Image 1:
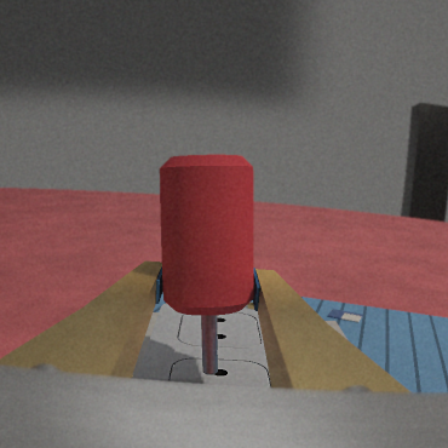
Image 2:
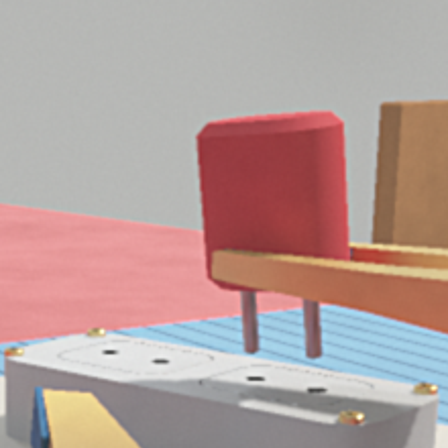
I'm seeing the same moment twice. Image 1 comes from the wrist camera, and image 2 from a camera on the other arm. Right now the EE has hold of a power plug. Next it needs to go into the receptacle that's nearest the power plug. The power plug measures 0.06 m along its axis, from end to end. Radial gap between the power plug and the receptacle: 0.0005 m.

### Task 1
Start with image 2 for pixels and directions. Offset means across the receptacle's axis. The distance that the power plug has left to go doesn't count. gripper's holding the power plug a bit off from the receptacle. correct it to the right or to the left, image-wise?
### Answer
to the right

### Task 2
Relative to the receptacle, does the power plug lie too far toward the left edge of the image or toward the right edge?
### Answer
It lies too far toward the left edge.

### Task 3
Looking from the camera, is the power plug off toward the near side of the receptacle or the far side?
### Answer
Near side

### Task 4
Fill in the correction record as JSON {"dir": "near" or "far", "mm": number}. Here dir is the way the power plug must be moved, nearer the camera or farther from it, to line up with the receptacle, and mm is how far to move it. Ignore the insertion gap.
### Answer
{"dir": "far", "mm": 3.1}

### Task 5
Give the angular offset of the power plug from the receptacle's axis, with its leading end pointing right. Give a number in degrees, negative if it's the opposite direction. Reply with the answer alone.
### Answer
6

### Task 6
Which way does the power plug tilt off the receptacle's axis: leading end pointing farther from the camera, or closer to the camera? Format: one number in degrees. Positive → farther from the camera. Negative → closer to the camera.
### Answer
1

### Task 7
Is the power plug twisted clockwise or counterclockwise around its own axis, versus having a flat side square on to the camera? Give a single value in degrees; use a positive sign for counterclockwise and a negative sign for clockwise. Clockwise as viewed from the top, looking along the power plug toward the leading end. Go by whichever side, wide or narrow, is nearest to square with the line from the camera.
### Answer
-34
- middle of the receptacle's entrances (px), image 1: (219, 385)
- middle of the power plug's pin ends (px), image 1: (210, 361)
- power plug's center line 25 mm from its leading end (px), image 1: (208, 280)
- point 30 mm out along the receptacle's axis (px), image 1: (225, 293)
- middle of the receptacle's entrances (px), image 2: (285, 384)
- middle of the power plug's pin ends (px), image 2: (282, 354)
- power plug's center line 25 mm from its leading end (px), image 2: (276, 259)
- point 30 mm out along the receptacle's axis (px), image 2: (291, 271)
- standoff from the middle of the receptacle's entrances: 8.6 mm
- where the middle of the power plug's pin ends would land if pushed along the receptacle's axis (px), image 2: (281, 386)
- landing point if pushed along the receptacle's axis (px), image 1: (209, 386)
